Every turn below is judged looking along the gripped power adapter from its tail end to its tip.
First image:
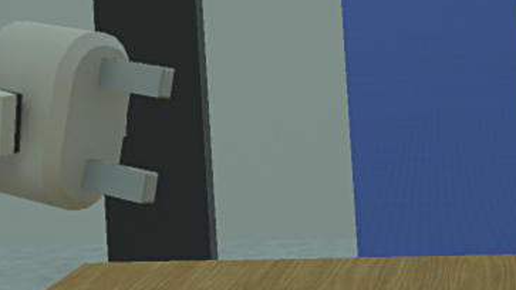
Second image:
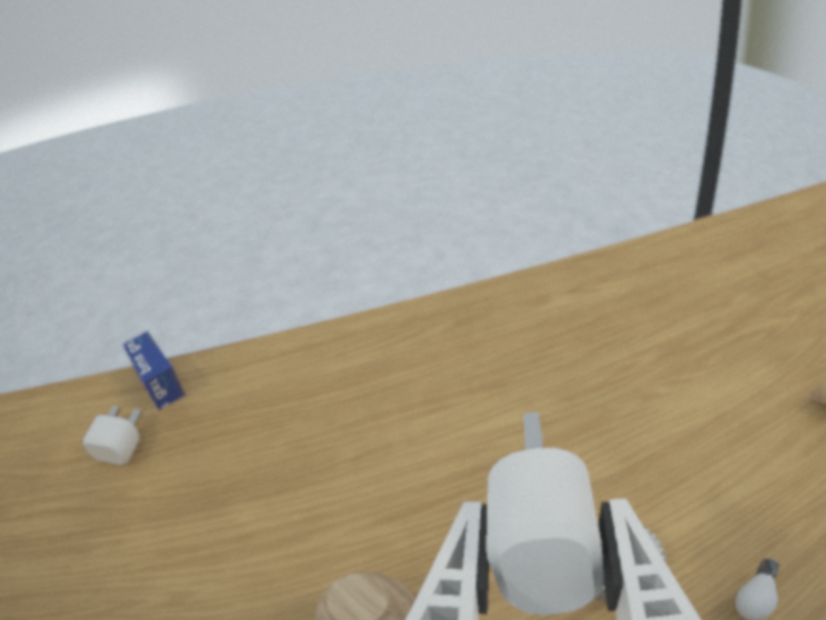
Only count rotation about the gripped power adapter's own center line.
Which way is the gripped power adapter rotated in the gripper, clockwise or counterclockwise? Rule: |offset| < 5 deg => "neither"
Counterclockwise
